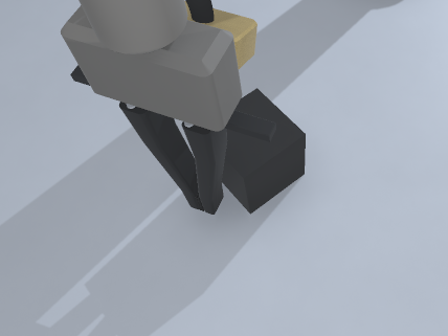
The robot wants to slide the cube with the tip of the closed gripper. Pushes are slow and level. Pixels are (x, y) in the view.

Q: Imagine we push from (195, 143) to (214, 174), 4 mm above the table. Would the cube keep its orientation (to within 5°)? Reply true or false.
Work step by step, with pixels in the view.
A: In the view, it goes mostly down.
The center of mass is at (253, 152). Projected to the push's height, it's at (256, 168).
The push's line passes left of the center of mass.
Pushing down, left of the center of mass, turns it counterclockwise.
Answer: false
